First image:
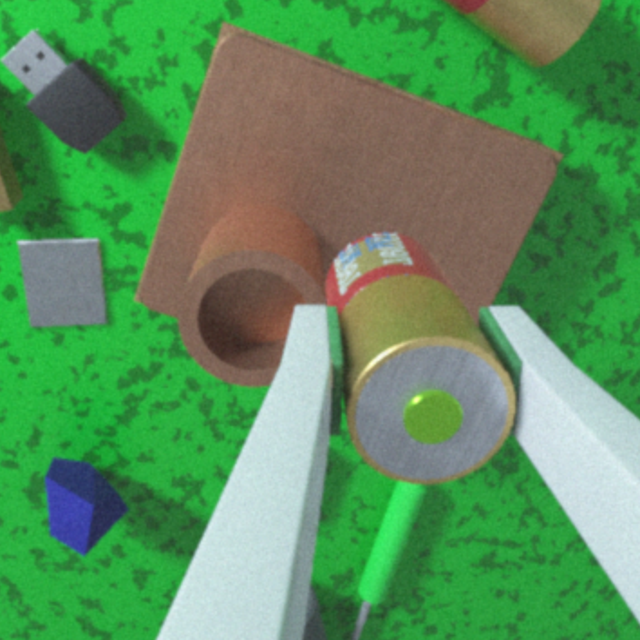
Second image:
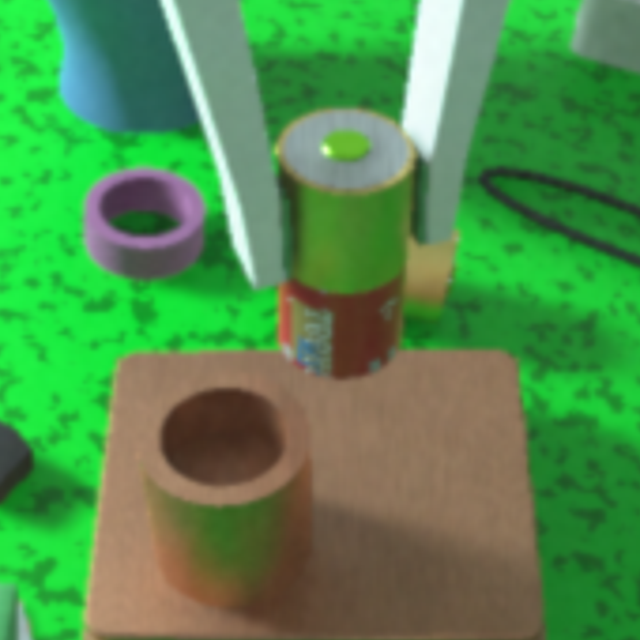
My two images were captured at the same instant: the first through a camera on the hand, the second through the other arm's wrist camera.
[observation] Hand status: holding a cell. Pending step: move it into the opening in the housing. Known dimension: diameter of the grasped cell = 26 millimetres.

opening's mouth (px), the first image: [253, 320]
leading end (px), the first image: [383, 287]
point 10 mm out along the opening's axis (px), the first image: [250, 340]
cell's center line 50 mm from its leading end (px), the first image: [431, 414]
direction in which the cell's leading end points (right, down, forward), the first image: [-0.04, -0.30, 0.95]
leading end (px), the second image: [339, 335]
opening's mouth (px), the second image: [223, 435]
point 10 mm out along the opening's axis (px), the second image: [220, 403]
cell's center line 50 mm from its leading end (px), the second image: [346, 148]
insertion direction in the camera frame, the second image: [0.09, 0.65, 0.75]
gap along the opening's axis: 7.2 mm
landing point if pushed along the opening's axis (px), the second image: [339, 358]
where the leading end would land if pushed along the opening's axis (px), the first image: [380, 275]
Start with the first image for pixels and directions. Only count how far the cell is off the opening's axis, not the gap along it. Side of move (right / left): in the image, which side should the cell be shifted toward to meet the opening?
Left
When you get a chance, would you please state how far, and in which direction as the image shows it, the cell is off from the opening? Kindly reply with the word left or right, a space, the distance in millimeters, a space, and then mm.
right 30.4 mm
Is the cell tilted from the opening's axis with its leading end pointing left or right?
left
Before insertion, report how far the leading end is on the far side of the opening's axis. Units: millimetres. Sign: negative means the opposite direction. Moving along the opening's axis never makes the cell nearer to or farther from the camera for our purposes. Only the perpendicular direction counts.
-10.2
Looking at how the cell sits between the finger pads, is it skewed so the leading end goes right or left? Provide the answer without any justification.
left
